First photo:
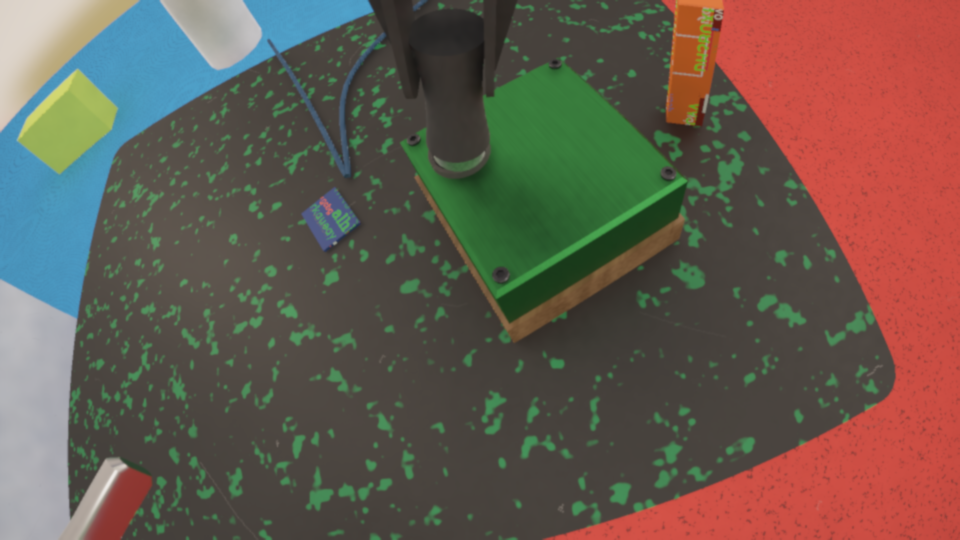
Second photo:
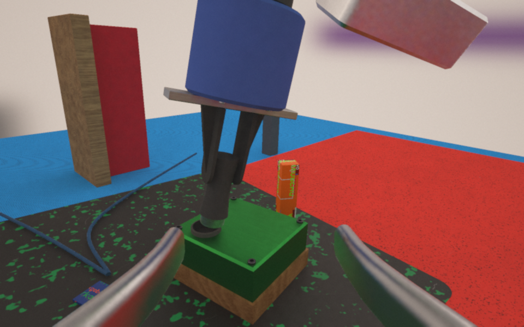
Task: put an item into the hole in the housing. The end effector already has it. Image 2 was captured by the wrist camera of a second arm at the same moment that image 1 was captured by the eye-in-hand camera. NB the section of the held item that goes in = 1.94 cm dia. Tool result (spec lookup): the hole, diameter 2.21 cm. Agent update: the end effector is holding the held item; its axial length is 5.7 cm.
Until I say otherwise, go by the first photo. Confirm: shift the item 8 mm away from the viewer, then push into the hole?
No. Tilt the item's rear end 10° to the left and 4° away from the viewer, pivoting on its bottom. Then make that move, and guide it straight in.

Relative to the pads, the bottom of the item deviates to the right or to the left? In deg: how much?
0°
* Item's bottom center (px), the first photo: (459, 151)
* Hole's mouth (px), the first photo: (457, 147)
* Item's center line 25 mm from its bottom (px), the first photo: (454, 105)
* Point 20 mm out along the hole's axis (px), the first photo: (443, 113)
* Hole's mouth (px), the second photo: (206, 225)
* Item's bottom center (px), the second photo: (211, 222)
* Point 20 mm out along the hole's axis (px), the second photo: (205, 203)
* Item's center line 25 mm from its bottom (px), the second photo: (217, 194)
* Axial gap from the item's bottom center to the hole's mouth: 6 mm
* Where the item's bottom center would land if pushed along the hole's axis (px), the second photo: (212, 229)
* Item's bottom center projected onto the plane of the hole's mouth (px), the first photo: (463, 161)

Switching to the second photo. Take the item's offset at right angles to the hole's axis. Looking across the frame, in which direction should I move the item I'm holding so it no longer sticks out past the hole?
To the left.
